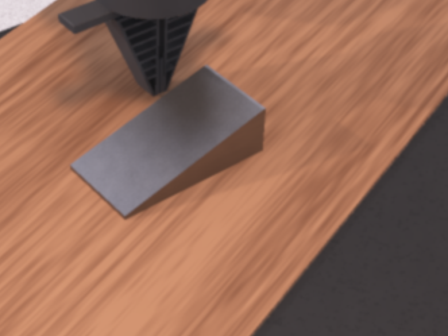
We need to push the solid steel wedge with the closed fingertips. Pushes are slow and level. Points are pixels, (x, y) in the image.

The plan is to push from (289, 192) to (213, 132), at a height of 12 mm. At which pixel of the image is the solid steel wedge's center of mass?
(186, 136)

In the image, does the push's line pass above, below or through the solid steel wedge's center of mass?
Above it

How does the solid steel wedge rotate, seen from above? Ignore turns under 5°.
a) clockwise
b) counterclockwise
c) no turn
b
